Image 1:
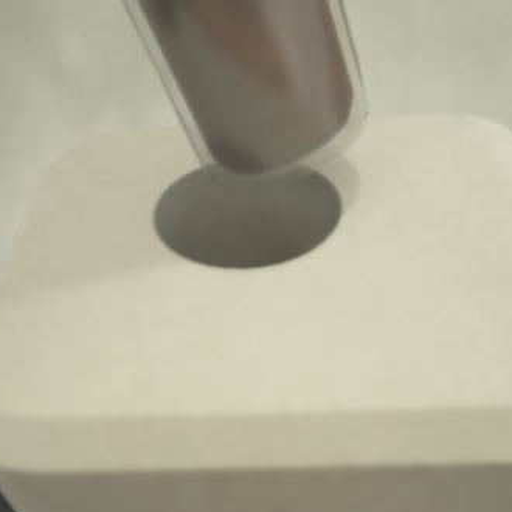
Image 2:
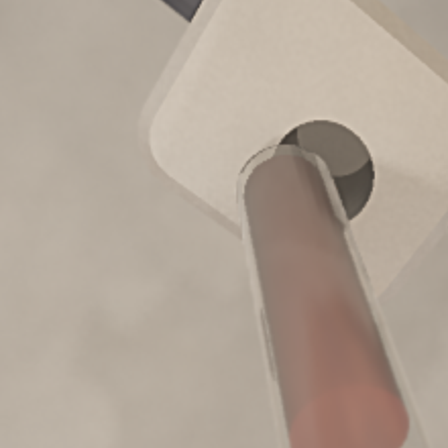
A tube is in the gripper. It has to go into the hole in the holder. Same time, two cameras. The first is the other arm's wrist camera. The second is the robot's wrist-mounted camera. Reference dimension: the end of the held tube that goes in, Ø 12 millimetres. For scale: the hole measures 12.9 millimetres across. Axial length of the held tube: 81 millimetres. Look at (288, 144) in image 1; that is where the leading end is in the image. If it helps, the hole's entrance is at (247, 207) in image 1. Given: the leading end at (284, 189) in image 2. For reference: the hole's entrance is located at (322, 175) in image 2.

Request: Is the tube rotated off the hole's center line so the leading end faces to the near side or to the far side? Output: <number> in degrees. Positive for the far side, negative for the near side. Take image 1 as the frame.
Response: -5
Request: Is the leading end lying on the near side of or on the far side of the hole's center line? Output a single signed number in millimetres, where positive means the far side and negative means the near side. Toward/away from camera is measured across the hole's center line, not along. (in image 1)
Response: 3.6
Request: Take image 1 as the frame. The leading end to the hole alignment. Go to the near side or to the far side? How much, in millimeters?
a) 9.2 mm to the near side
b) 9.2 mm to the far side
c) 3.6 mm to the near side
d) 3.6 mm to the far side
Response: c
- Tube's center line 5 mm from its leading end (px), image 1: (261, 73)
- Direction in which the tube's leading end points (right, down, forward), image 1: [0.38, 0.66, 0.65]
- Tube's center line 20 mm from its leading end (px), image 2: (307, 276)
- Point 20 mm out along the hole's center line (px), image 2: (310, 211)
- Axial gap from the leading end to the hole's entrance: 2.4 mm
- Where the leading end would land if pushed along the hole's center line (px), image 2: (286, 185)
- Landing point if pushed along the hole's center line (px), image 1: (289, 175)
